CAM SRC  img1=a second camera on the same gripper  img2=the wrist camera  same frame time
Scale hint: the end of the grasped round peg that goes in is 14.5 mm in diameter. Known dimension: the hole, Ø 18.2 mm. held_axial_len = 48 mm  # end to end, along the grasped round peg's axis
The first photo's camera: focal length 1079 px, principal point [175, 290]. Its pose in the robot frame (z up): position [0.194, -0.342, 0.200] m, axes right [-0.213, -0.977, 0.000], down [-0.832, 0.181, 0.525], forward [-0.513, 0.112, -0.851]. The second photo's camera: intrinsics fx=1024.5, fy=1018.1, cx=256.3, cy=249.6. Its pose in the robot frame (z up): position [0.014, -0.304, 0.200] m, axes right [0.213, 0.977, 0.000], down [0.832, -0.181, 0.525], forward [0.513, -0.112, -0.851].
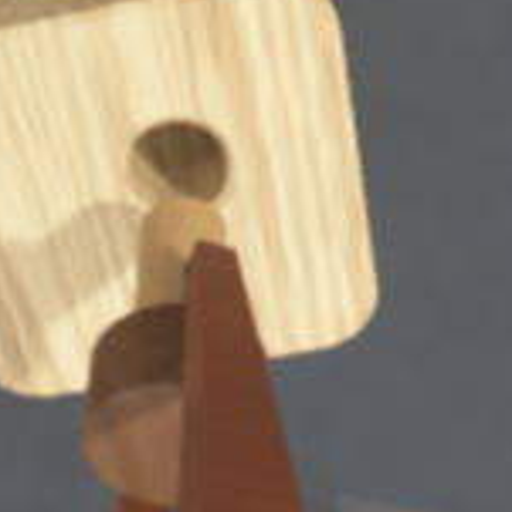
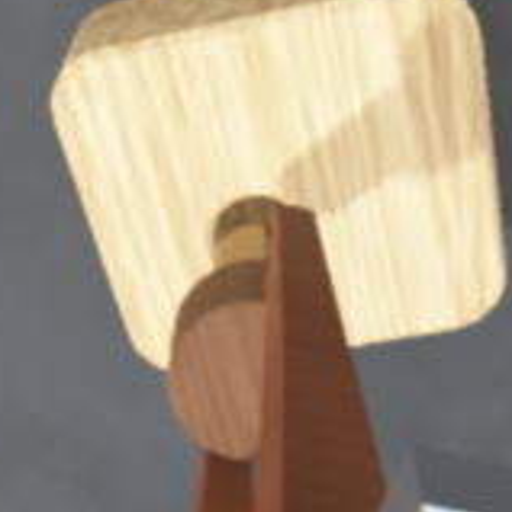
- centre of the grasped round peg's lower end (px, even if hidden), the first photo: [183, 224]
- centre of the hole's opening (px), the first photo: [176, 172]
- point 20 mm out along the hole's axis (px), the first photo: [177, 227]
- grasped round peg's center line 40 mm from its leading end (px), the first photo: [178, 404]
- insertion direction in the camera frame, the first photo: [0.00, -0.52, 0.85]
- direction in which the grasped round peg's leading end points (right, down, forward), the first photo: [0.02, -0.67, 0.74]
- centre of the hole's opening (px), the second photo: [258, 239]
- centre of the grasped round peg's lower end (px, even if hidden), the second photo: [252, 258]
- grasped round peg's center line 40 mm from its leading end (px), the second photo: [257, 358]
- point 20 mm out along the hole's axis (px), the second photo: [258, 297]
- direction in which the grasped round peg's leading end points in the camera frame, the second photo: [-0.02, -0.36, 0.93]
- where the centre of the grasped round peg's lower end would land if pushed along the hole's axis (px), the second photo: [253, 224]
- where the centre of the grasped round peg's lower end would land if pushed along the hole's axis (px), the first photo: [182, 190]

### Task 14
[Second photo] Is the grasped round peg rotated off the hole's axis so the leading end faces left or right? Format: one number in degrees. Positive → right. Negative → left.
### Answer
-1

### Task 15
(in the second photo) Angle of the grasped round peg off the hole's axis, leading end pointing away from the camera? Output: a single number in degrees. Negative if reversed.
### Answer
+11

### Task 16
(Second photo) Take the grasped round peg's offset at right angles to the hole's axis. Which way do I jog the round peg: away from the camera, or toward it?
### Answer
away

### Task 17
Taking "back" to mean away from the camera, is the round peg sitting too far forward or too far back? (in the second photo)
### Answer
too far forward

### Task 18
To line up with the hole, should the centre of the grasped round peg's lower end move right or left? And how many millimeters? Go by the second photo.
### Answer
right, 1 mm

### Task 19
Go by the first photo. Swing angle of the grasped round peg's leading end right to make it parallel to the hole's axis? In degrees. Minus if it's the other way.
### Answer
-1

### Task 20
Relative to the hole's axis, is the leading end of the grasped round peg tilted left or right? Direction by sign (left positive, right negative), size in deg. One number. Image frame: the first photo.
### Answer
-1

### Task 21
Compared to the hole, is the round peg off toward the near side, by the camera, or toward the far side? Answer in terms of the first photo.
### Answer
Toward the far side, 4 mm.
